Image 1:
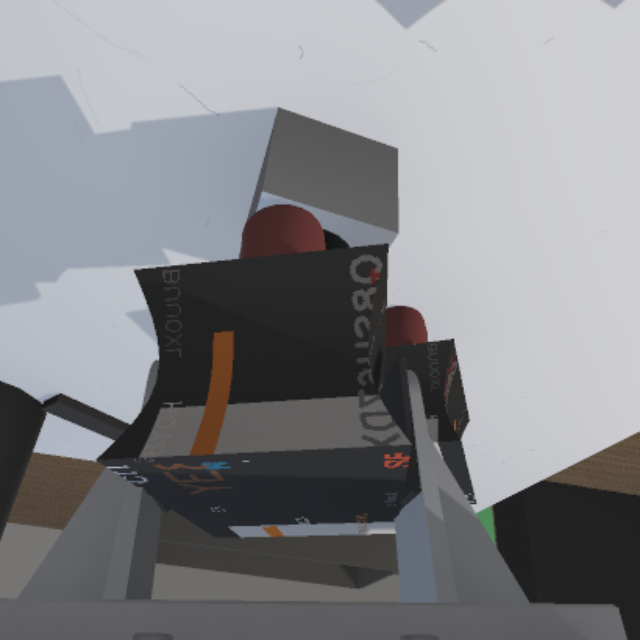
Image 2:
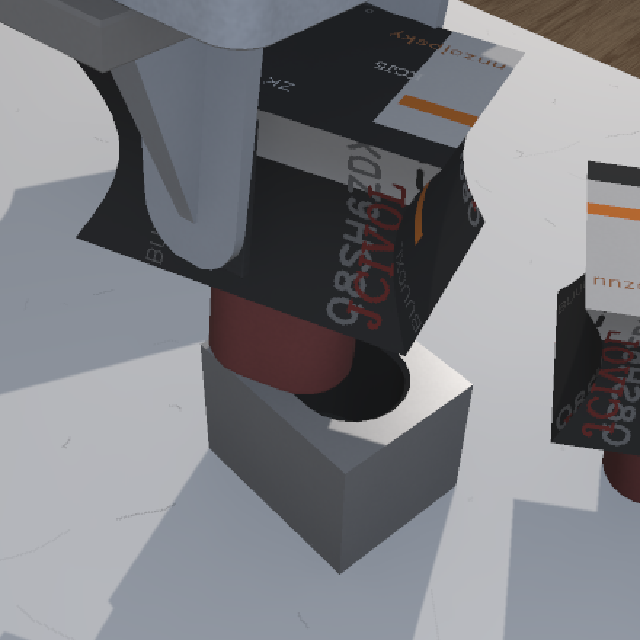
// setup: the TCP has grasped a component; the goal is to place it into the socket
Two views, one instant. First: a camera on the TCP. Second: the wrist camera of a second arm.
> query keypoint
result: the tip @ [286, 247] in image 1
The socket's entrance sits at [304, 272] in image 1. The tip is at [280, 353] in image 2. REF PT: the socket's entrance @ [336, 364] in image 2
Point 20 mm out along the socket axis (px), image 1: [297, 335]
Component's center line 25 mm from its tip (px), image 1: [285, 333]
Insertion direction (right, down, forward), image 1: [0.10, -0.87, 0.49]
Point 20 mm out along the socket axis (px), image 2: [339, 285]
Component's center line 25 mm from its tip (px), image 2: [290, 247]
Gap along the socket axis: 1.2 mm
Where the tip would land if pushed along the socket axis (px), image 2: [280, 358]
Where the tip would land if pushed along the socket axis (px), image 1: [286, 243]
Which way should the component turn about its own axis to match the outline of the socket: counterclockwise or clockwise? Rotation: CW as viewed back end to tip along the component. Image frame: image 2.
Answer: Clockwise
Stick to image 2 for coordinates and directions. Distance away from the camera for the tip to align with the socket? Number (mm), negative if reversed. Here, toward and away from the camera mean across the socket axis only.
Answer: -1.4
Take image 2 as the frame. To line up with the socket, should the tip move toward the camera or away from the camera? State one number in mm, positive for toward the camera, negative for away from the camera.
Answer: 1.4
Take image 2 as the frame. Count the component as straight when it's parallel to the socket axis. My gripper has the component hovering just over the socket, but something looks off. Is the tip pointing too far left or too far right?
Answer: Too far left.
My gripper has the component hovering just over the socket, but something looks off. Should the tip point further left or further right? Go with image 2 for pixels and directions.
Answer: Further right.
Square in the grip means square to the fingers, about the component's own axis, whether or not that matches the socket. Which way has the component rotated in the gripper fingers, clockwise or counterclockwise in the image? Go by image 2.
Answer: Counterclockwise
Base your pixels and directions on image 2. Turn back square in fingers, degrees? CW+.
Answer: +13°
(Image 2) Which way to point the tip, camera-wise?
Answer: Away from the camera.
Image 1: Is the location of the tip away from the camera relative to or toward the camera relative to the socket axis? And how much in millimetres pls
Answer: Toward, 9.3 mm
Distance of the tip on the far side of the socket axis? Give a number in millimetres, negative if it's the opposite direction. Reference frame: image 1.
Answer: -9.3
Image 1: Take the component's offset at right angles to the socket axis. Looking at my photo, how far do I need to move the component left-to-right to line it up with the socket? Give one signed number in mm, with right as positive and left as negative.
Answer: +5.3 mm
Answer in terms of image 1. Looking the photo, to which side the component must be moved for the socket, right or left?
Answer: Right
